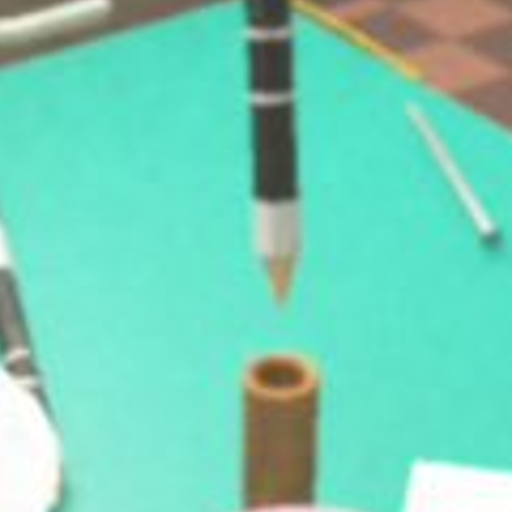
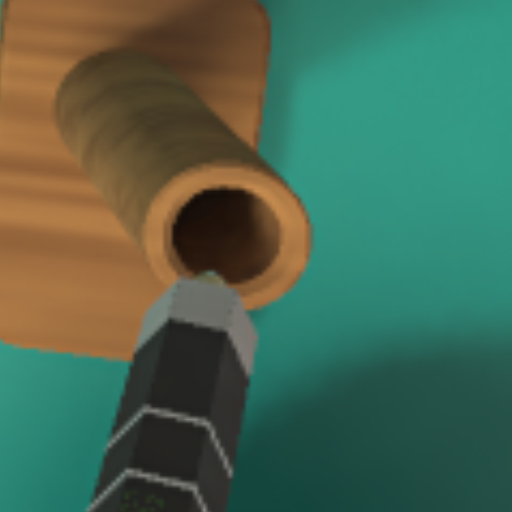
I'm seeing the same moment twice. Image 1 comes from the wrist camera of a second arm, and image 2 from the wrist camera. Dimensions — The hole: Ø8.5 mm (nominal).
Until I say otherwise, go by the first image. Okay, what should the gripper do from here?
Swing the held part's tail end 3 degrees right and 16 degrees toward the camera, pivoting on its leading end. Shift the held part 3 mm toward the camera. Then slide it straight in.
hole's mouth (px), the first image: (280, 373)
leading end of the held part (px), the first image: (281, 312)
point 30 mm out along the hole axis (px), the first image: (284, 215)
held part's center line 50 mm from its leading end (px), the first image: (268, 8)
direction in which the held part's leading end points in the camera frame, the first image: [0.05, 0.97, 0.22]
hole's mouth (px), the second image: (228, 238)
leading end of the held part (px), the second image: (212, 275)
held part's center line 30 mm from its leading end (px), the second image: (177, 424)
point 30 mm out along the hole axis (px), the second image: (320, 347)
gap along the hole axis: 10 mm
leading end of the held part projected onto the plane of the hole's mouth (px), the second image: (187, 243)
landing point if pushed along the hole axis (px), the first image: (280, 361)

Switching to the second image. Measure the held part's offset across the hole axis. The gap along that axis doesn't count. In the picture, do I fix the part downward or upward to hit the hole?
Fix it upward in the picture.

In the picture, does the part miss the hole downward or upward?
It misses downward in the picture.
